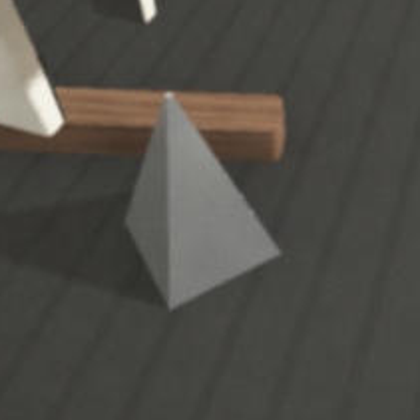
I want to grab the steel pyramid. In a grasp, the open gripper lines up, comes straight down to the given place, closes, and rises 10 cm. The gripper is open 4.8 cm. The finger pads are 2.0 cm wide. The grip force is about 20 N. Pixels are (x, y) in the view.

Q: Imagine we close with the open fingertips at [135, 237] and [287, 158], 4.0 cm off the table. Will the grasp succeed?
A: No.
